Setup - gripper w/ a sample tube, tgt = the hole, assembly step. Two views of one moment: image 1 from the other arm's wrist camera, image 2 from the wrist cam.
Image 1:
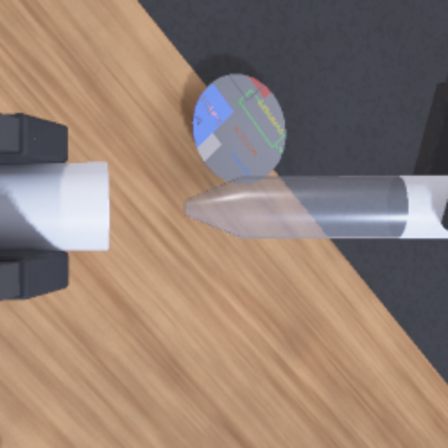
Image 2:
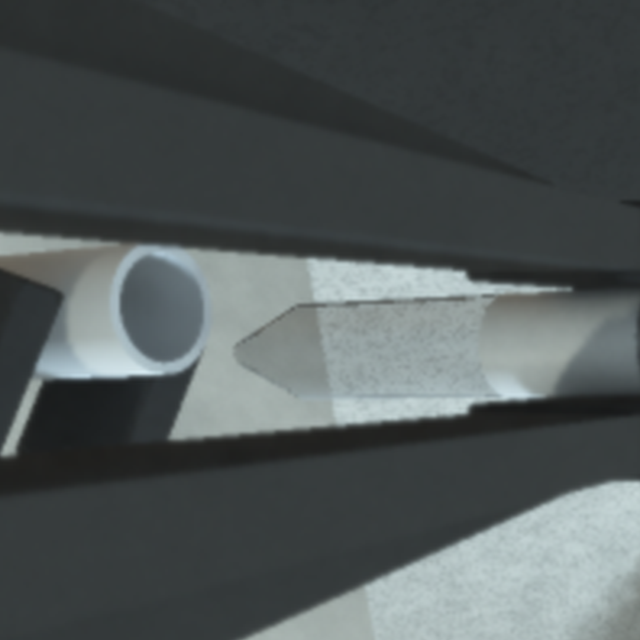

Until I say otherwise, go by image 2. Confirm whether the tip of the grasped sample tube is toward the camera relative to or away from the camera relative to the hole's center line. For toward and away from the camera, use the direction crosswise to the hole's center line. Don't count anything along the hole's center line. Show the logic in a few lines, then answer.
Image 2: leading end at [241, 353], hole at [163, 307]
Image 1: leading end at [184, 207], hole at [107, 206]
Let g be the gap along the axis, d the offset away from image 2's camera, and s the offset downward in image 2
s ≈ 5.7 mm
In image 2 it looks 7.8 mm out along the axis: 0.69 g + 0.72 d - 0.01 s = 7.8
In image 1 it looks 13.1 mm out along the axis: 1.0 g - 0.01 d + 0.04 s = 13.1
Solving: g = 12.9 mm, d = -1.4 mm
Answer: toward
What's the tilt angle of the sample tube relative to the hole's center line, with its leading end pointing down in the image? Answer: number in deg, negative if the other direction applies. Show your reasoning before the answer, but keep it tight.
Leading end at [241, 353]
50 mm back along its center line: [632, 341]
If it were straight, that would be at [631, 334]
The difference has a component of 7.7 px down in the image
At about 10.34 px/mm, that's 7.7 / 10.34 = 0.7 mm
Its back end leans asin(0.7 / 50) = 1° that way, so its leading end points up in the image
Answer: -1
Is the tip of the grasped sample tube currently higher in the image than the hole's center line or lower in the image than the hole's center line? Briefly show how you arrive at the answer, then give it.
Leading end at [241, 353], hole at [163, 307]
Gap along the axis ≈ 12.9 mm
Pushed straight in, it lands at [157, 357]
Its miss has a component of 49.7 px down in the image
Scale that way ≈ 8.74 px/mm
Offset = 49.7 / 8.74 = 5.7 mm
Answer: lower
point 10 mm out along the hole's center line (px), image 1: [164, 205]
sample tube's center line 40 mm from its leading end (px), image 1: [423, 206]
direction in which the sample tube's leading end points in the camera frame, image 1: [-1.00, 0.00, 0.01]
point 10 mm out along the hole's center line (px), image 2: [228, 303]
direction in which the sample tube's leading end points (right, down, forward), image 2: [-0.89, 0.01, 0.45]
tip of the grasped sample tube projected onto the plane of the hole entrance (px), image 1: [108, 208]
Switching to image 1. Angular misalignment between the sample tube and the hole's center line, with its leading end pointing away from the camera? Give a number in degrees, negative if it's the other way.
1
